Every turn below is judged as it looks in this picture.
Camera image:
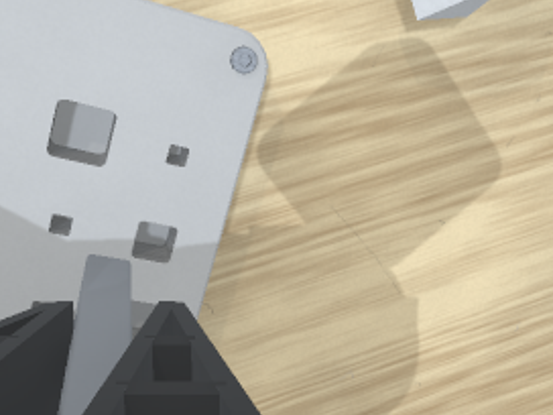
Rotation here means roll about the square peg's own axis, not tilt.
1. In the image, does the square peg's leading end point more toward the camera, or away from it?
away

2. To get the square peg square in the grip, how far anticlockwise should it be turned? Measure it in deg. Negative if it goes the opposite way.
+14
